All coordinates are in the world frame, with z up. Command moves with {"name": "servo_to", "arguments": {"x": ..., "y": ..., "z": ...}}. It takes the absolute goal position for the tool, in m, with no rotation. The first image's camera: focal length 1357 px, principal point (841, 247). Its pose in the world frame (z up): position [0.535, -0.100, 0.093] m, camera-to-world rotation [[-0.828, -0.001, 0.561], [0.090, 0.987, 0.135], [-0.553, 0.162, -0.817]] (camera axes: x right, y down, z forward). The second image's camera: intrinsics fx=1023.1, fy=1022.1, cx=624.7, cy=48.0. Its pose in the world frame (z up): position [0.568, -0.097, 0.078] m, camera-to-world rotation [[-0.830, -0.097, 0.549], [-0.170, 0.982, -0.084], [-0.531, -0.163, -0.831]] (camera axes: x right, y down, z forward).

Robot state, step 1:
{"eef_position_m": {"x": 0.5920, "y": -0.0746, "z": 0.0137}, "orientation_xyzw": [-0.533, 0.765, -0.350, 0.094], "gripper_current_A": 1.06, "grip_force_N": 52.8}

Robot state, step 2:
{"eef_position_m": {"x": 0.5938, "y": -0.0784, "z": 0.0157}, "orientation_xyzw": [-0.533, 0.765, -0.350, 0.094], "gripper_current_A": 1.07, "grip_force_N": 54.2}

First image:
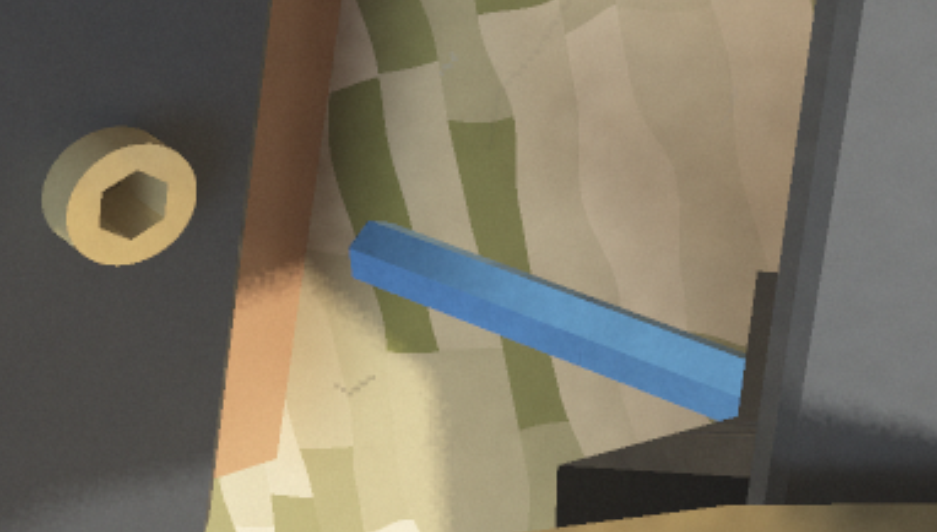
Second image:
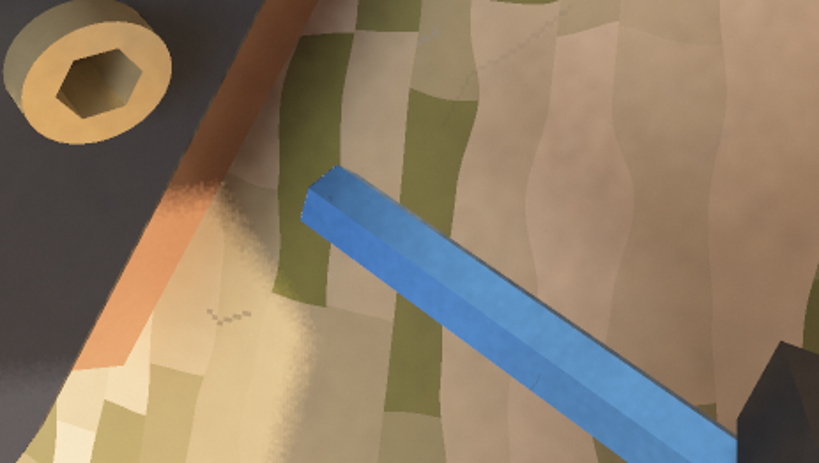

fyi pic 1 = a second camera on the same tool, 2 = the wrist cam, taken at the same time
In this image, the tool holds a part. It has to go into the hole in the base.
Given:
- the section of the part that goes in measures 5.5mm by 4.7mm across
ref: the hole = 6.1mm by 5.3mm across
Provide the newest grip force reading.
54.2 N

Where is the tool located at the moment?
{"x": 0.5938, "y": -0.0784, "z": 0.0157}

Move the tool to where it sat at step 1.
{"name": "servo_to", "arguments": {"x": 0.5920, "y": -0.0746, "z": 0.0137}}

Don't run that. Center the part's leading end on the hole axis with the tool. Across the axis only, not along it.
{"name": "servo_to", "arguments": {"x": 0.5941, "y": -0.0778, "z": 0.0271}}

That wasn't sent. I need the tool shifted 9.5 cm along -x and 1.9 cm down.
{"name": "servo_to", "arguments": {"x": 0.4988, "y": -0.0784, "z": -0.0033}}
